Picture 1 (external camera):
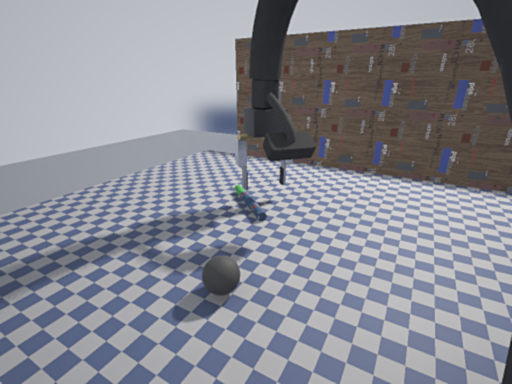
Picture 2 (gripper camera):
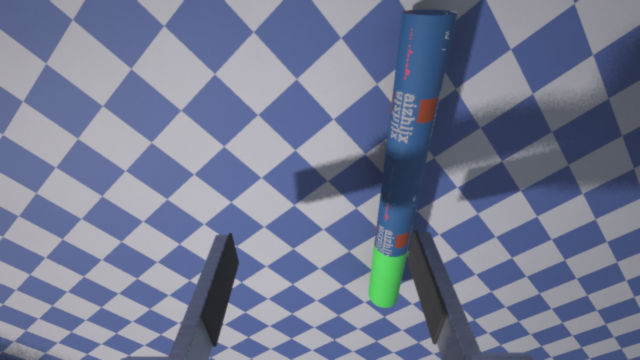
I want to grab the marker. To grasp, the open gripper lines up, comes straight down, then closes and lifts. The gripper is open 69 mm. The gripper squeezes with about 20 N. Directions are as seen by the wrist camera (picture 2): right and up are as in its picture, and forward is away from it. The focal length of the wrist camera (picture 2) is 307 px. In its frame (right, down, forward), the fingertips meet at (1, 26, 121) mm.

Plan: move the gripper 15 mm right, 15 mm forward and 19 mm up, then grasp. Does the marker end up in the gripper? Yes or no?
Yes
